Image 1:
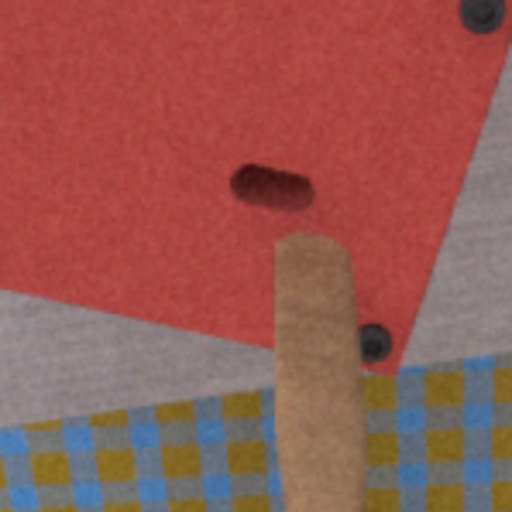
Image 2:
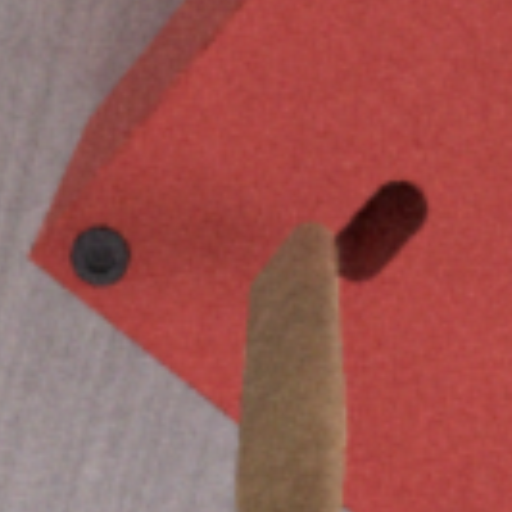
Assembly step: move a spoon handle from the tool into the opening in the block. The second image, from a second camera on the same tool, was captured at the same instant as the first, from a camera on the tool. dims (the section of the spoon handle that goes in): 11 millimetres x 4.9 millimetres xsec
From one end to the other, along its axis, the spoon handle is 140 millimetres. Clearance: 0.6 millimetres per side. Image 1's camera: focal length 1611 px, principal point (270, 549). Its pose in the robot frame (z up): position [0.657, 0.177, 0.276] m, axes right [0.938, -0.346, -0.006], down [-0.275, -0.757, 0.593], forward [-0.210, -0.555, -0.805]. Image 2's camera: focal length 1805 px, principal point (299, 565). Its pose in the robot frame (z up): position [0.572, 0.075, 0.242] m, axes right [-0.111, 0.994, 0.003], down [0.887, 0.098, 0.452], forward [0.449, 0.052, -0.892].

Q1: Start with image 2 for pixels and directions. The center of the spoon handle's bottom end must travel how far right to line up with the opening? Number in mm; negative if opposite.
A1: 8.9
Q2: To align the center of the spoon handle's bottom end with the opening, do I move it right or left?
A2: right
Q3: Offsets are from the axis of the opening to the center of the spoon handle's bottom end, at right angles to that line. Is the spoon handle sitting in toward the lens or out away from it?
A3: out
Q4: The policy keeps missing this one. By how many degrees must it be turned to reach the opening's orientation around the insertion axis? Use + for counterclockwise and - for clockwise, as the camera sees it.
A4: -4°
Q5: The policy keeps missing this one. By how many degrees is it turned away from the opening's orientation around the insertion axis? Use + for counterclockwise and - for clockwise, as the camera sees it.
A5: 4°
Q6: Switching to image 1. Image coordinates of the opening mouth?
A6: (272, 189)
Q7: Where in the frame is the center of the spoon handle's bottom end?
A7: (311, 243)
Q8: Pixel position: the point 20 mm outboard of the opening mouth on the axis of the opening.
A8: (272, 251)
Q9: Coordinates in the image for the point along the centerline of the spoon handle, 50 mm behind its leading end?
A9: (321, 429)
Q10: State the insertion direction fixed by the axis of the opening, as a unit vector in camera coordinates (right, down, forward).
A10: [0.01, -0.59, 0.81]
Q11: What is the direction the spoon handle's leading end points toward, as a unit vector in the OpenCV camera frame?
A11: [0.00, -0.59, 0.81]
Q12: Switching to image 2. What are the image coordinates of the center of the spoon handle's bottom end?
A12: (292, 257)
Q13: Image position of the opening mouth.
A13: (378, 231)
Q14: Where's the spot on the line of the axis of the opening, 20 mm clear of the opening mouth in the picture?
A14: (387, 293)
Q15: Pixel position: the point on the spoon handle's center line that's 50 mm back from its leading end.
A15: (290, 457)
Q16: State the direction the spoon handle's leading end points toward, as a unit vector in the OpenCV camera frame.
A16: [0.00, -0.46, 0.89]
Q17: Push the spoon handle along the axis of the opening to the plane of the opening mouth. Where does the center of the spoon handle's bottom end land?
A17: (292, 249)
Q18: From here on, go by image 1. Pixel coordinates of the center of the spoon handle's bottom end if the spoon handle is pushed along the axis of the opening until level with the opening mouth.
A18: (311, 234)
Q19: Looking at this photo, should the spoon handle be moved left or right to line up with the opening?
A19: It should be moved left.
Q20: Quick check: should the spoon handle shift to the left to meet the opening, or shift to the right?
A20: It should shift to the left.
